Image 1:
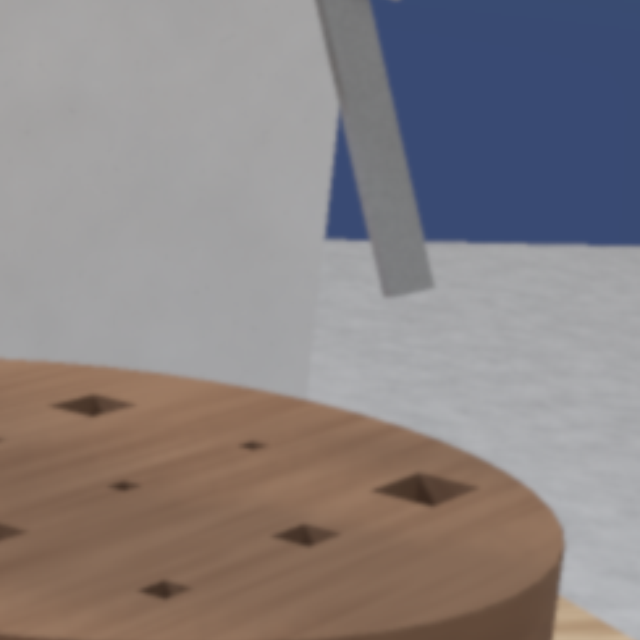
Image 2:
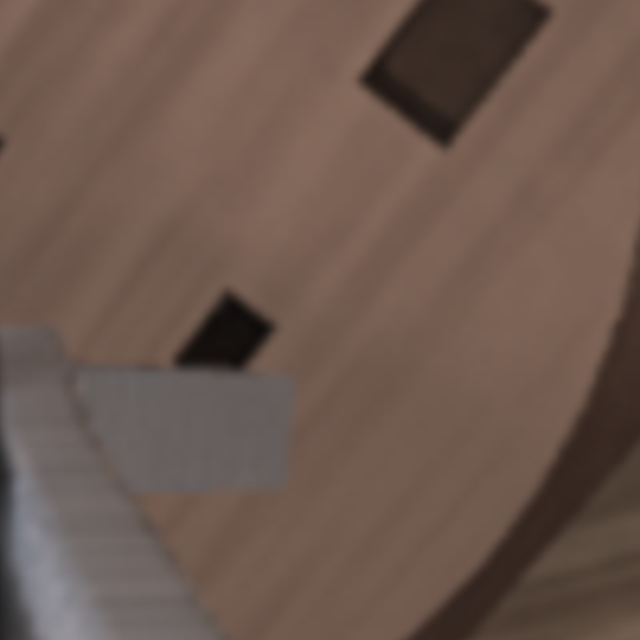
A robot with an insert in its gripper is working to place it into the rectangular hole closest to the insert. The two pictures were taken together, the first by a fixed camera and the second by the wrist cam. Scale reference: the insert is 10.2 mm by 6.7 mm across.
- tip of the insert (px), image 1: (408, 293)
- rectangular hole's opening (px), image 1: (306, 535)
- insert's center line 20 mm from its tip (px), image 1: (379, 163)
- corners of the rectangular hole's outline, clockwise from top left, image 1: (269, 536), (304, 523), (342, 533), (309, 547)
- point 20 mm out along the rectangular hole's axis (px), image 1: (320, 408)
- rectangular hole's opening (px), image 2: (223, 344)
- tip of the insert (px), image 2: (258, 428)
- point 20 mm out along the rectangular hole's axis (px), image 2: (182, 383)
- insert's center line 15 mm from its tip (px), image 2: (175, 428)
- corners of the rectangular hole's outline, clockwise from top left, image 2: (227, 287), (278, 327), (220, 401), (170, 361)
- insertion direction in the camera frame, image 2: [0.26, -0.24, 0.93]
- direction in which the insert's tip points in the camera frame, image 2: [0.54, -0.01, 0.84]
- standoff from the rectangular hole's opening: 38.8 mm
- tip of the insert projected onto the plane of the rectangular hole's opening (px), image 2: (328, 346)
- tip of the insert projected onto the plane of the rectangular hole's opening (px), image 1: (379, 539)
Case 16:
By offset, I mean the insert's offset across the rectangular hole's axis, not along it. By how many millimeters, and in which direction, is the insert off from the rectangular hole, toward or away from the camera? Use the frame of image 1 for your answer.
2.2 mm away from the camera
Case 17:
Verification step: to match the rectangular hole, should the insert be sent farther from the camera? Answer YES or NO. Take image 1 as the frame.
NO
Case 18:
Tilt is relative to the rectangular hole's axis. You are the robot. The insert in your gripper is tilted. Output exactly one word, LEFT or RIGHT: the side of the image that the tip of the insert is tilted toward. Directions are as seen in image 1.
RIGHT
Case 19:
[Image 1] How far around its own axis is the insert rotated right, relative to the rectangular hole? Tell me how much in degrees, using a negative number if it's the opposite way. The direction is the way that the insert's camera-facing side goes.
36
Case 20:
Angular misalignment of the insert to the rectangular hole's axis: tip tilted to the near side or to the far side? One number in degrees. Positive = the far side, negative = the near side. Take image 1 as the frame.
-9
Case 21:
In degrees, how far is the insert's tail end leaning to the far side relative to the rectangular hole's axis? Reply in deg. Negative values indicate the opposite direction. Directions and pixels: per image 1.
9
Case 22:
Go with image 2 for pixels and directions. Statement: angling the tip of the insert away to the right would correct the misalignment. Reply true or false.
false
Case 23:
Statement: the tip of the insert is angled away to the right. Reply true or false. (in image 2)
true
